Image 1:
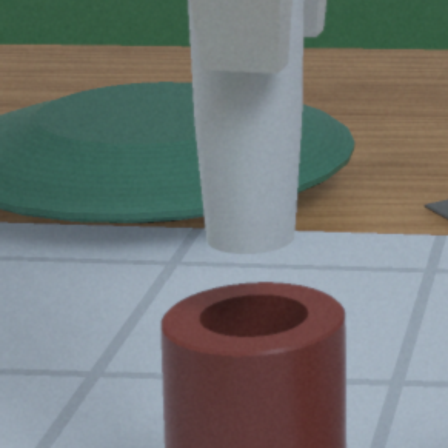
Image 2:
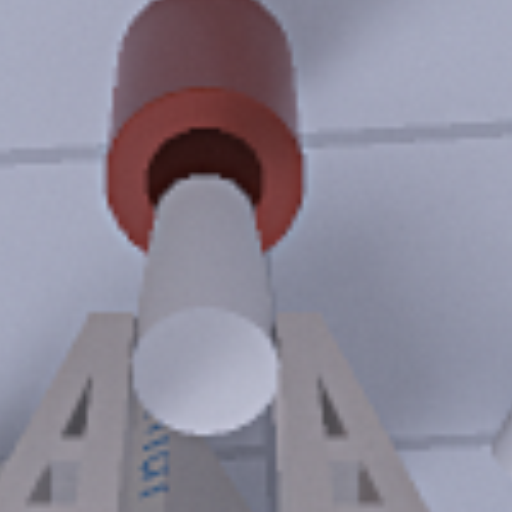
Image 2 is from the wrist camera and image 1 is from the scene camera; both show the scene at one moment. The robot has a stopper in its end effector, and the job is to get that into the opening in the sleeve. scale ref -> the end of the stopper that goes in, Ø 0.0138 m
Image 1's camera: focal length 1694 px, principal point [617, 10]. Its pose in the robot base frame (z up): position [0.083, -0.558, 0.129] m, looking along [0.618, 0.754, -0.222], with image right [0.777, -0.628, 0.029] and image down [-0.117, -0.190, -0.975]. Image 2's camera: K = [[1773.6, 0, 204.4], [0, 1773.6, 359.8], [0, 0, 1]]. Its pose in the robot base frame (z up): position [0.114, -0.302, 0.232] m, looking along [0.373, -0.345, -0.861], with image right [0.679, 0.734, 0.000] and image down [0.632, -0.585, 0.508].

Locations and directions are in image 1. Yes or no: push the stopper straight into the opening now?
Yes. It's lined up and straight, so slide it straight in.
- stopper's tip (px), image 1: [250, 238]
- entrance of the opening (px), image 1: [254, 315]
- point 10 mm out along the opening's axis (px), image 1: [252, 244]
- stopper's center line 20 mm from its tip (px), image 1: [248, 93]
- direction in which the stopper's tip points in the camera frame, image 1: [-0.03, 0.97, 0.22]
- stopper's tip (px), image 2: [204, 220]
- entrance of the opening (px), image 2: [204, 182]
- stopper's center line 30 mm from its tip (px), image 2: [204, 352]
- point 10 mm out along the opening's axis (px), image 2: [204, 219]
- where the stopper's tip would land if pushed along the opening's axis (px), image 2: [204, 181]
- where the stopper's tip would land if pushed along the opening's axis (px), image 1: [252, 315]
